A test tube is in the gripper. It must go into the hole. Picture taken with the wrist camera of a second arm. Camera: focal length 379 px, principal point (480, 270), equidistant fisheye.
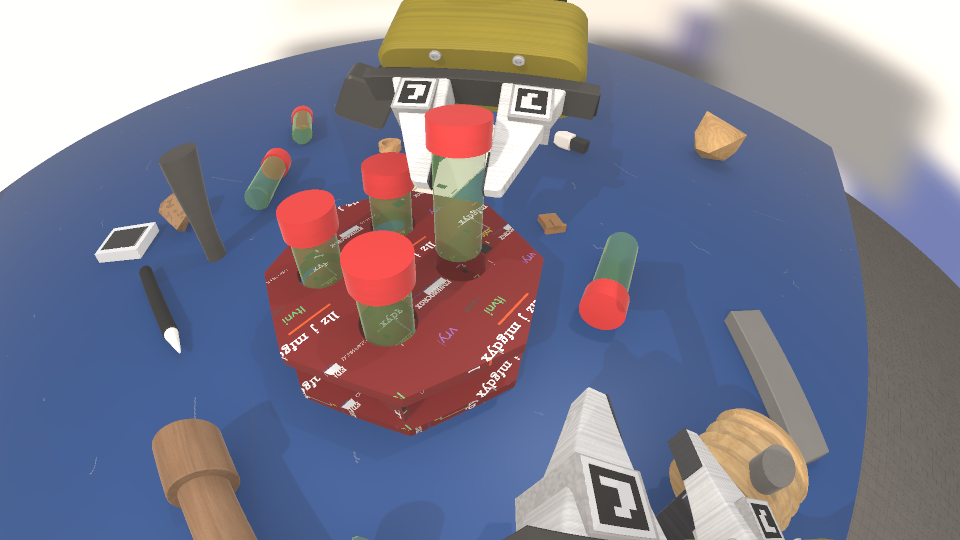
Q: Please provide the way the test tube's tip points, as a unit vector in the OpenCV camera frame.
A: [-0.04, 0.73, 0.68]
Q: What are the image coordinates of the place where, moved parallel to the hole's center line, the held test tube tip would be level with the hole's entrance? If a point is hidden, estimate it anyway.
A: (458, 257)
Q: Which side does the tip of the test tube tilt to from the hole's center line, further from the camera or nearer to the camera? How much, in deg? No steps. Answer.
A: 0 degrees
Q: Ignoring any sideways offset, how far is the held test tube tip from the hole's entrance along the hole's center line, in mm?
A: 5.4 mm
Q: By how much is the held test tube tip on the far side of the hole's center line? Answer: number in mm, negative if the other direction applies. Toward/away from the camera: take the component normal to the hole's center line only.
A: +3.4
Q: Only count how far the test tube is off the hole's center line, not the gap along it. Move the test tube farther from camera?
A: No
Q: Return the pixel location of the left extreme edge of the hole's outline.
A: (434, 261)
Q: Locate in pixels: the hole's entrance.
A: (460, 262)
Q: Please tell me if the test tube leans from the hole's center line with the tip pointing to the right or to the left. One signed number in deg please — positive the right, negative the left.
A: +2
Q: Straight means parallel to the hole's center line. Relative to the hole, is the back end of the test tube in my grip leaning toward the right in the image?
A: No
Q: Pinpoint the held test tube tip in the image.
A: (458, 248)
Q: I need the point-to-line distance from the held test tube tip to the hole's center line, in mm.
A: 3.7 mm
